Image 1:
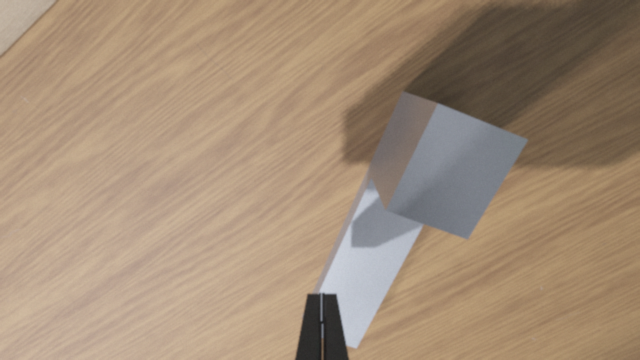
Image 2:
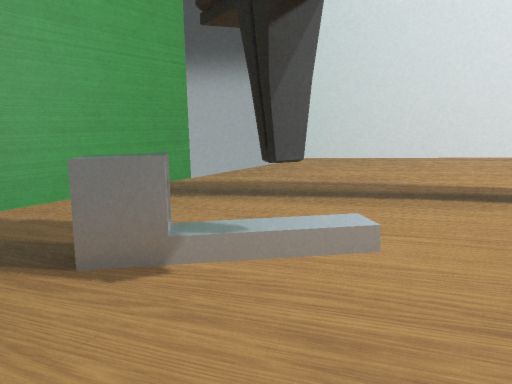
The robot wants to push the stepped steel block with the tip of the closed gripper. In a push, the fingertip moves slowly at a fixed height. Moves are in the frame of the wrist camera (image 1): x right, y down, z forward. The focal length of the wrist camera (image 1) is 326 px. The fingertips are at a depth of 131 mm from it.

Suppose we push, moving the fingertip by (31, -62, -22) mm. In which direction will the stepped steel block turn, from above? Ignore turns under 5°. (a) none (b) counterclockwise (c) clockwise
c

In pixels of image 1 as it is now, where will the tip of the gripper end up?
(414, 144)

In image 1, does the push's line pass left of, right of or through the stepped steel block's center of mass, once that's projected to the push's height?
Left of it

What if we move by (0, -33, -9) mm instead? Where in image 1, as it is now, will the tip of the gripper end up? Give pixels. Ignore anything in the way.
(322, 227)

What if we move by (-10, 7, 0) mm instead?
(296, 322)
